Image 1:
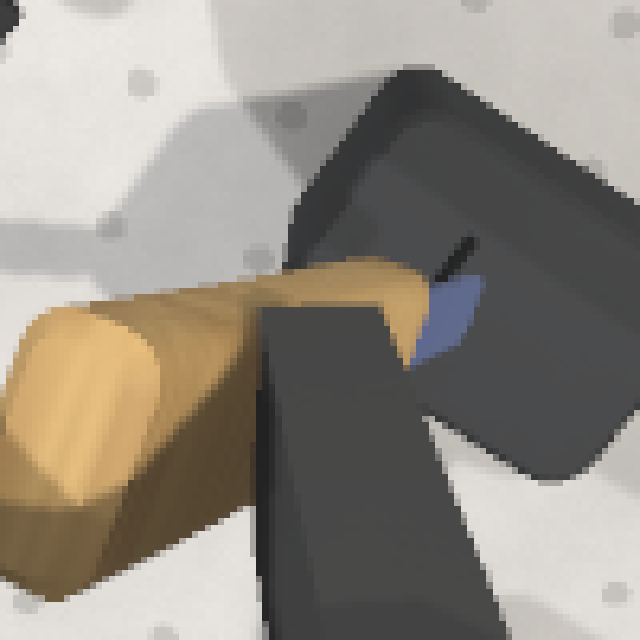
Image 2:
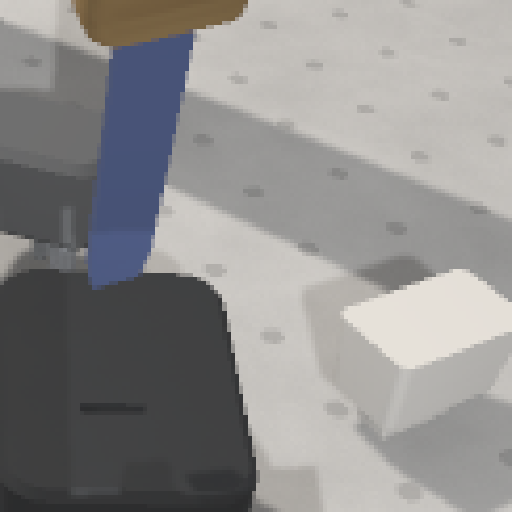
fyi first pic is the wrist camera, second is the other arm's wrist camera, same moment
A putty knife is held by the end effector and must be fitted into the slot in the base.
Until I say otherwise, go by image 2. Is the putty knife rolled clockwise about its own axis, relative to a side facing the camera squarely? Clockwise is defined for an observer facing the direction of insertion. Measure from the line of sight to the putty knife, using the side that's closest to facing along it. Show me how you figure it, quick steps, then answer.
Across its leading end, its midline runs from (91, 286) to (137, 274)
Square to the camera, that would run from (90, 276) to (138, 284)
So it's rolled about 28° anticlockwise
=> no
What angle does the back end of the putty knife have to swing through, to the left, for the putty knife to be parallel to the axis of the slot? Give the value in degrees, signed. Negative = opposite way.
2
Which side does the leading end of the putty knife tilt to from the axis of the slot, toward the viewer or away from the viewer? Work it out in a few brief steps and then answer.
If it were straight, the putty knife would be seen about 55° from end-on
It's seen about 34° from end-on
Its back end leans 55 - 34 = 21° toward the viewer, so its leading end points away from the viewer
=> away
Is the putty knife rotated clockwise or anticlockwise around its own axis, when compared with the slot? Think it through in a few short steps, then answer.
Across its leading end, its midline runs from (91, 286) to (137, 274)
Matched to the slot, that would run from (90, 280) to (138, 281)
So it's rolled about 19° anticlockwise
=> anticlockwise
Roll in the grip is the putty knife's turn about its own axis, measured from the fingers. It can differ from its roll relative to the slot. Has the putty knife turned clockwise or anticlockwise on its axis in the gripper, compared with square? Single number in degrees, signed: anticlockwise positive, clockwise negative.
-20
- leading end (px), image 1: (473, 304)
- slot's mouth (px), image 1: (453, 265)
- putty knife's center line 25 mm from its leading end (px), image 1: (437, 319)
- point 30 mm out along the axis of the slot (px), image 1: (464, 316)
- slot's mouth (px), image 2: (112, 408)
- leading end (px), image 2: (114, 280)
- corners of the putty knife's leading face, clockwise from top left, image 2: (90, 284), (136, 272), (138, 276), (92, 289)
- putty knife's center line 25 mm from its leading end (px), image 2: (129, 190)
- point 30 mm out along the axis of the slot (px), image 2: (128, 279)
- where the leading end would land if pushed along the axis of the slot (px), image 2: (100, 407)
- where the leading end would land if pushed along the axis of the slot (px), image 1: (461, 255)
